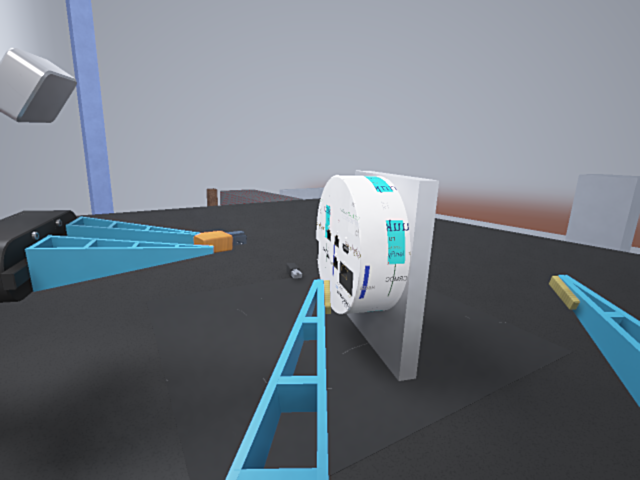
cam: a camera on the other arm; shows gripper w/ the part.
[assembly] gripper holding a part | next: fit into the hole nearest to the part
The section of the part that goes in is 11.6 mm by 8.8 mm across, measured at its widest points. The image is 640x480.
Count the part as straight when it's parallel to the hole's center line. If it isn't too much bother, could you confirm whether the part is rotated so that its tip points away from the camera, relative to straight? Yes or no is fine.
Yes

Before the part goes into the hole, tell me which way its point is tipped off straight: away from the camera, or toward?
Away

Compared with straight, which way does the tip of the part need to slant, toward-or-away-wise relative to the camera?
Toward the camera

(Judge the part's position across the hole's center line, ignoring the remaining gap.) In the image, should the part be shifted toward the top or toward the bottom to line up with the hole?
Toward the bottom

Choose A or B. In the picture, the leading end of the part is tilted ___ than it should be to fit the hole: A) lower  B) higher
B

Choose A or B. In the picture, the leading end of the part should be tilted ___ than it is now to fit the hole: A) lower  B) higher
A

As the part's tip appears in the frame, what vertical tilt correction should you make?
Tip tilted down
